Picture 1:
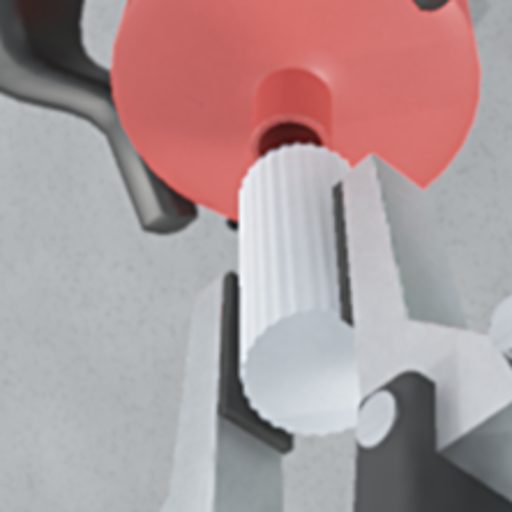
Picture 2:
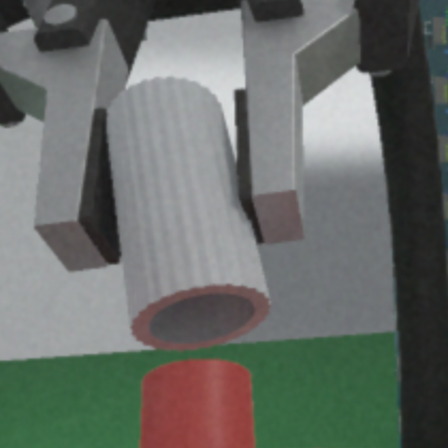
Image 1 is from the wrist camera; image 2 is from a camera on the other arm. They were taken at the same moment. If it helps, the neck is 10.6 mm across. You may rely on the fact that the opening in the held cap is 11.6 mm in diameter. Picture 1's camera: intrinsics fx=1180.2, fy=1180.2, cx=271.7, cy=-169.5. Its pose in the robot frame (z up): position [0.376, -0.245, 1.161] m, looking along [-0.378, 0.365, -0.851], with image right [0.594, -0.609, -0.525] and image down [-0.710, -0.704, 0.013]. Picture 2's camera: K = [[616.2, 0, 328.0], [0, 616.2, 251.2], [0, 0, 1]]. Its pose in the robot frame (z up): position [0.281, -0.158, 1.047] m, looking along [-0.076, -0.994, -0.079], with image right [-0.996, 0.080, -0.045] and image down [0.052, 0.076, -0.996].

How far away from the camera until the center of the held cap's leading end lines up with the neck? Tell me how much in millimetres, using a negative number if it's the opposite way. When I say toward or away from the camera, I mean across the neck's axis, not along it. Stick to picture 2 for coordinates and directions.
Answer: -2.2
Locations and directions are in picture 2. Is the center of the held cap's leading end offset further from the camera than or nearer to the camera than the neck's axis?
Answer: Further
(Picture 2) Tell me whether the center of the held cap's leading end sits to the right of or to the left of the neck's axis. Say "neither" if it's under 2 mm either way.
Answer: neither
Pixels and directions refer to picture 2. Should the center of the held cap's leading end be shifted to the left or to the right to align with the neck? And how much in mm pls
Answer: 0.7 mm left
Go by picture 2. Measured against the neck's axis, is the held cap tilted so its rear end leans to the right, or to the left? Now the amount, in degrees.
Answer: 8.2° left
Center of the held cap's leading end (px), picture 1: (301, 198)
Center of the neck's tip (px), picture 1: (290, 149)
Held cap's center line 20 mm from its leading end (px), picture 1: (311, 306)
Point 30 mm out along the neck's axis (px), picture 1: (280, 329)
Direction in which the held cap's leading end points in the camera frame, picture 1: [-0.03, -0.28, 0.96]
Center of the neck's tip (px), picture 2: (197, 378)
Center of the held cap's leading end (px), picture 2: (203, 319)
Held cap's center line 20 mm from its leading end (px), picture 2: (177, 178)
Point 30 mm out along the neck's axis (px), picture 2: (194, 149)
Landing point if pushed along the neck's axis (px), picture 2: (204, 385)
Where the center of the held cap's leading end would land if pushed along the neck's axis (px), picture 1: (302, 159)
